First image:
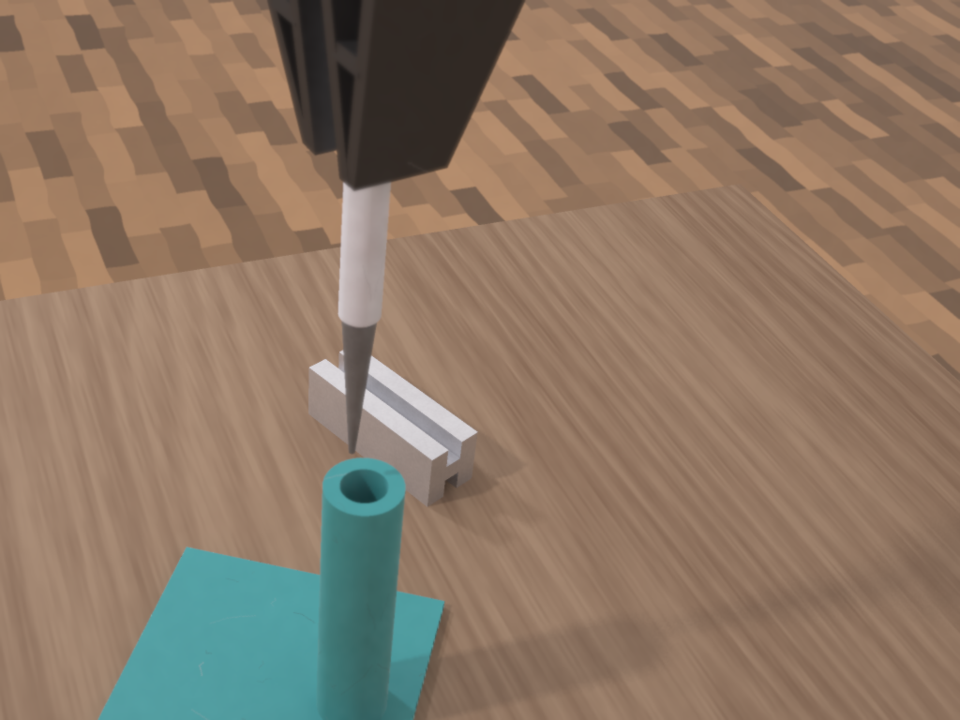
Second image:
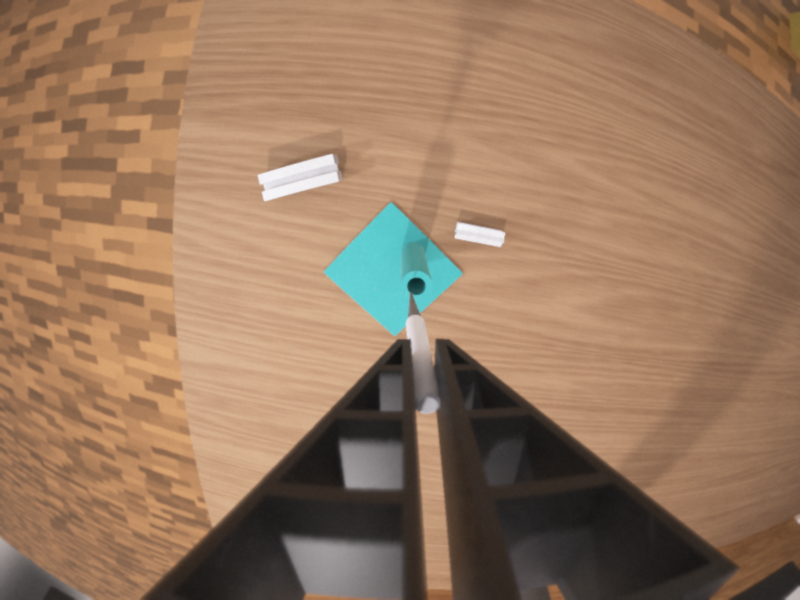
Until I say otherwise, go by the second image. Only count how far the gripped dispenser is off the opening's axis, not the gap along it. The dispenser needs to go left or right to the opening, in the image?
Right
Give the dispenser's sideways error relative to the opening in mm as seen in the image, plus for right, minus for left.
-3.0 mm
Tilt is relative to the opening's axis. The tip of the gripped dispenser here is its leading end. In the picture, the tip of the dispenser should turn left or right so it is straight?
right
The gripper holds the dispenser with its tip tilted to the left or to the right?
The tip is tilted to the left.
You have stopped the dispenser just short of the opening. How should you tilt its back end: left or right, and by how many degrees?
Left, 2°
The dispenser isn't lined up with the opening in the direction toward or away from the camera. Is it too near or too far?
Too far
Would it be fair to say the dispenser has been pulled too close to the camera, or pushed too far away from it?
pushed
